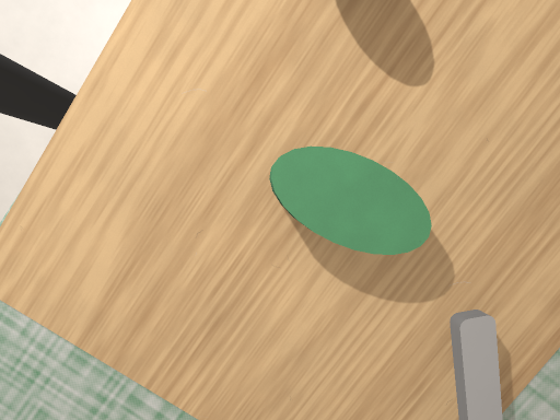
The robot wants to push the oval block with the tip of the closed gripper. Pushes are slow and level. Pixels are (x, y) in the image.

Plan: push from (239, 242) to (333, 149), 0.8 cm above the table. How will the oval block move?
It slides, and turns clockwise by about 45° (seen from above).
